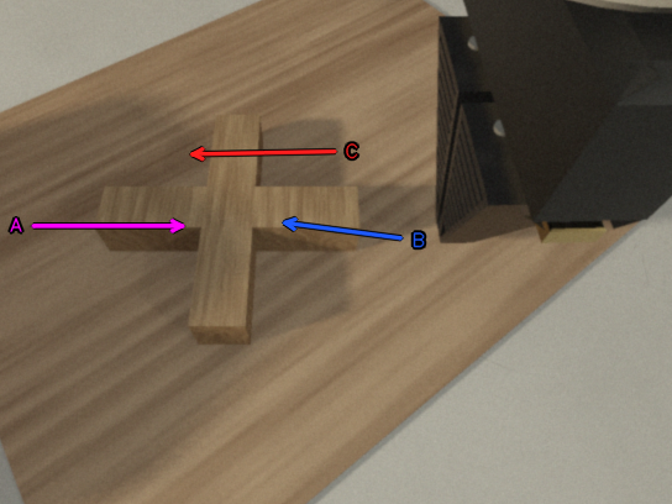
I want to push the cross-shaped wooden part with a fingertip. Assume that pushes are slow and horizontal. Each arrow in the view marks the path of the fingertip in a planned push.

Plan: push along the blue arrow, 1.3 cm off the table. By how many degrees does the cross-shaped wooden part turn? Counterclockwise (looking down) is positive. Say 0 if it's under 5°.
0
